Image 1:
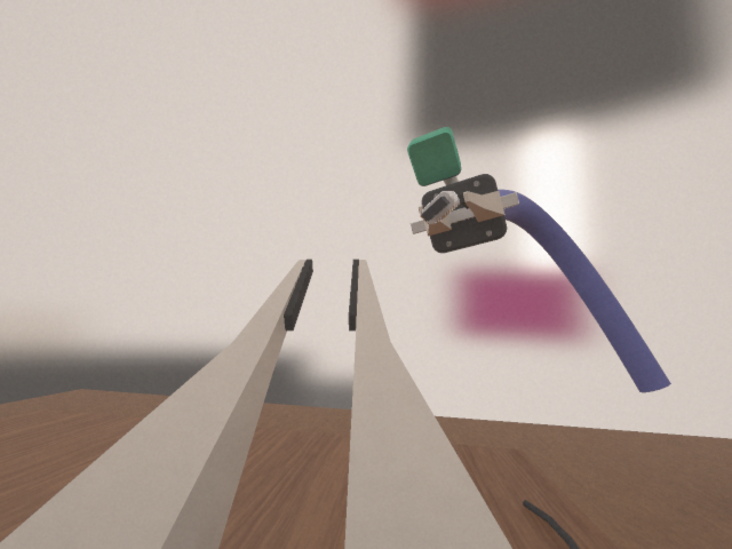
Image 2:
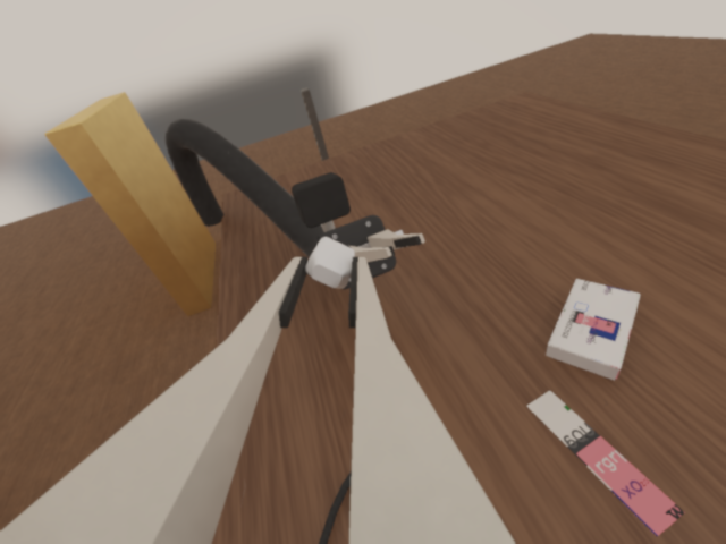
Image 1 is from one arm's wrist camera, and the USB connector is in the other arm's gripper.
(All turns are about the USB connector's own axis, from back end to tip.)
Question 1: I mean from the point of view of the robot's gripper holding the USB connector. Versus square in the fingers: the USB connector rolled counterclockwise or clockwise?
Clockwise
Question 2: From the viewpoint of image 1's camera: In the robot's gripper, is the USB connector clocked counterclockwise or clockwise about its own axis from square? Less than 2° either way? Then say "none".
Counterclockwise
